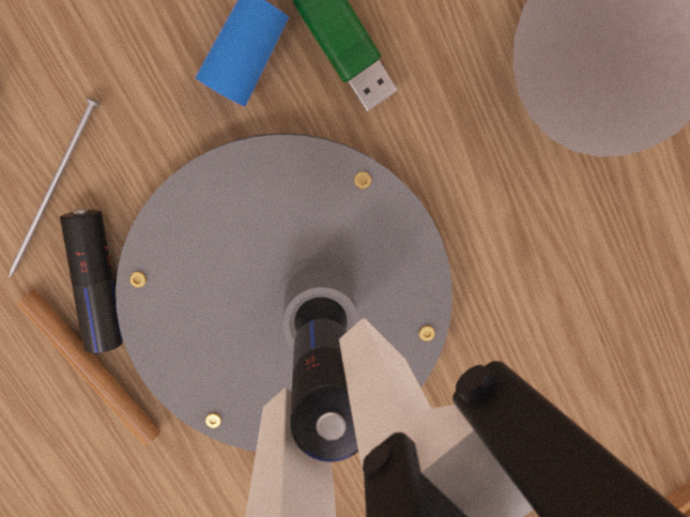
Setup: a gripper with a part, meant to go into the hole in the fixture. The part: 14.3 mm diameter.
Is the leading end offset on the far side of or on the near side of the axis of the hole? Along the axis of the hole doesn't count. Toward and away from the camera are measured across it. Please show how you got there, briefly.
Leading end at (322,345), hole at (321,324)
Gap along the axis ≈ 39.2 mm
Pushed straight in, it lands at (317,297)
Its miss has a component of 27.0 px to the near side
Scale that way ≈ 3.02 px/mm
Offset = 27.0 / 3.02 = 8.9 mm
Answer: near side

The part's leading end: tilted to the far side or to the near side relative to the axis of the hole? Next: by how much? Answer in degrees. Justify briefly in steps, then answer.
Leading end at (322,345)
50 mm back along its center line: (330,424)
If it were straight, that would be at (333,455)
The difference has a component of 30.3 px to the near side
At about 5.1 px/mm, that's 30.3 / 5.1 = 5.9 mm
Its back end leans asin(5.9 / 50) = 7° that way, so its leading end points to the far side
Answer: far side, 7°
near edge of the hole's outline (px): (318,298)
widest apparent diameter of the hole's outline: 54 px
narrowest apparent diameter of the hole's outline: 50 px
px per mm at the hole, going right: 3.2
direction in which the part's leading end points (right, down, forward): [0.01, -0.15, 0.99]
